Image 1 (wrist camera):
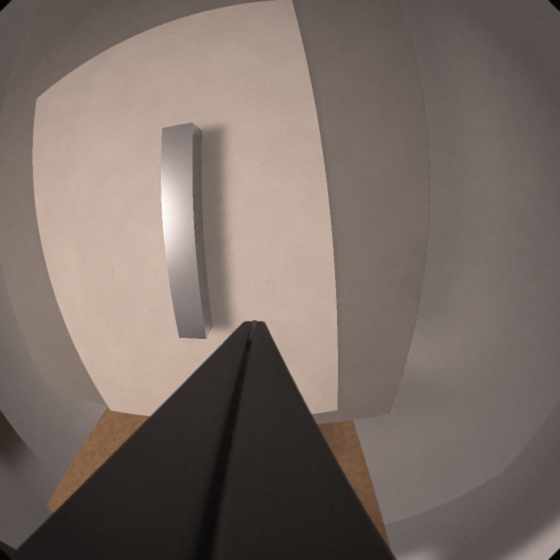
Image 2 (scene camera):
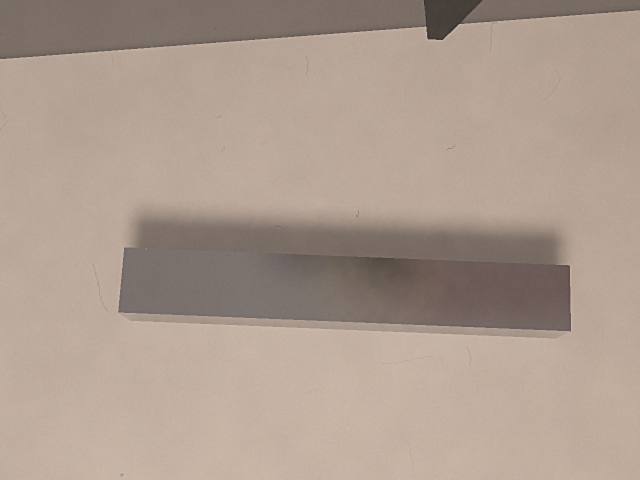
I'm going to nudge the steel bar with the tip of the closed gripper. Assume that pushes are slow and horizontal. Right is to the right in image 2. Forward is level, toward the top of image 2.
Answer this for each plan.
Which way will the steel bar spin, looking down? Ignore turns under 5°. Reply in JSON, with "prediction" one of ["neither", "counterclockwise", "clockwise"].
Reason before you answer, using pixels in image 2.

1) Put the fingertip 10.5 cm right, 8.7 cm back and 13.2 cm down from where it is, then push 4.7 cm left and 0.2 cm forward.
Center of mass: [344, 293]
Path: [619, 307] to [525, 303]
Looking along the push, its line passes 0.1 cm left of the center of mass.
That leaves almost no lever to turn it.
Answer: {"prediction": "neither"}
